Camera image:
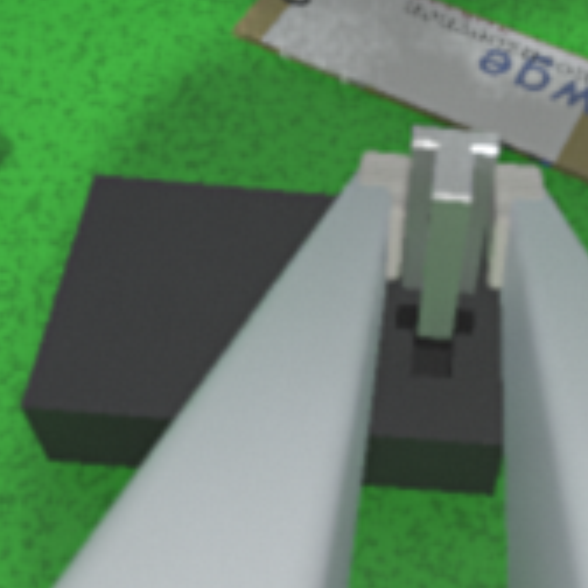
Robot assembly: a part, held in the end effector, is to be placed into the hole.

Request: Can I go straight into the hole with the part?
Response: Yes. It's lined up and straight, so slide it straight in.

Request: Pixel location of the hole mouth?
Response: x=433, y=341

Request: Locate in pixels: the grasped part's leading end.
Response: x=436, y=305

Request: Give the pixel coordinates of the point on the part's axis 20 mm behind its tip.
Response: x=447, y=219

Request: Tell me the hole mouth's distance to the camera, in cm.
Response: 15.7 cm

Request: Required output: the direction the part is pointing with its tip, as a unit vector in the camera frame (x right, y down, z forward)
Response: [-0.08, 0.62, 0.78]

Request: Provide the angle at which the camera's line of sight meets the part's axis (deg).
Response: 30.3

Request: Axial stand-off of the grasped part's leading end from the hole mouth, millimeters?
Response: 10.2 mm

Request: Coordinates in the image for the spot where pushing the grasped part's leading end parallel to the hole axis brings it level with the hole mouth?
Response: x=432, y=343

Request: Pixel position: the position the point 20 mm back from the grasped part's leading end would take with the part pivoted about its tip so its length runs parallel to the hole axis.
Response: x=447, y=219

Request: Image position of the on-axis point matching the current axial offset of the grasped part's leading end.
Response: x=437, y=303
